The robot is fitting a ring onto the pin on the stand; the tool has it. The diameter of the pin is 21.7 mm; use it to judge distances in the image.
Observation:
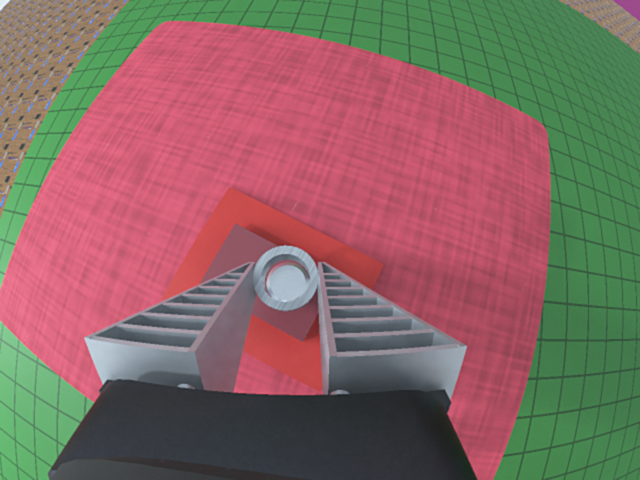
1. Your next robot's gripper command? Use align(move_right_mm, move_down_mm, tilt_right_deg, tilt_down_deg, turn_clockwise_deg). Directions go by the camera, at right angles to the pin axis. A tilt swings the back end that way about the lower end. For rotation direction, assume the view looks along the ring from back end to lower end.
align(0.1, 0.2, 0, 0, 0)
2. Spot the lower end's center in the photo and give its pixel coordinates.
(287, 281)
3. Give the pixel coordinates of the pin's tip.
(287, 282)
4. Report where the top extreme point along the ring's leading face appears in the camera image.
(287, 252)
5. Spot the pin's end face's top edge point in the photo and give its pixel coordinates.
(288, 265)
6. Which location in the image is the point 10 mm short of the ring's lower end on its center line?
(285, 278)
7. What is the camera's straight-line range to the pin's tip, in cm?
15.7 cm
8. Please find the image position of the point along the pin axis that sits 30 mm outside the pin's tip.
(282, 271)
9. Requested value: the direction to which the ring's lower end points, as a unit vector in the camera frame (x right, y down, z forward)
[-0.03, 0.28, 0.96]
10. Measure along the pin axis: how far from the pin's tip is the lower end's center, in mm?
Unclear when looking along the axis: roughly 0 to 13 mm. A look from the side would help.
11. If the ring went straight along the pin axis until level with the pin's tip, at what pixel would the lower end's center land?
(287, 282)
